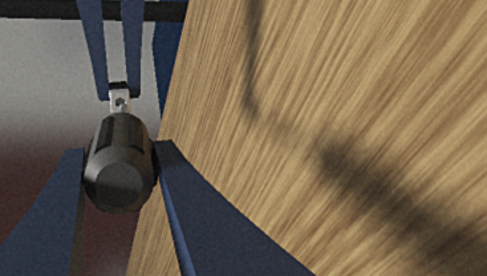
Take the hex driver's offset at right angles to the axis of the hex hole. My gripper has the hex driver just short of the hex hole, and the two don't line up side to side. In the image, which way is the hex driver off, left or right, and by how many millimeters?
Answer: Right, 1.3 mm
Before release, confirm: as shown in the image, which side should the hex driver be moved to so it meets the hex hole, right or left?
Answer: Left
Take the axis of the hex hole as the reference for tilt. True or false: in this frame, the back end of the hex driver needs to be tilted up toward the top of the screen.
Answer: False
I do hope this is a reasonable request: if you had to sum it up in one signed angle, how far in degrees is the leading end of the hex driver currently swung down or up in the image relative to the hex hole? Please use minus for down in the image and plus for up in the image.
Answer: -2°
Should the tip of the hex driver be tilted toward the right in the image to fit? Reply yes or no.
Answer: no
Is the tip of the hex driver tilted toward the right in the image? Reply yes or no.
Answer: yes
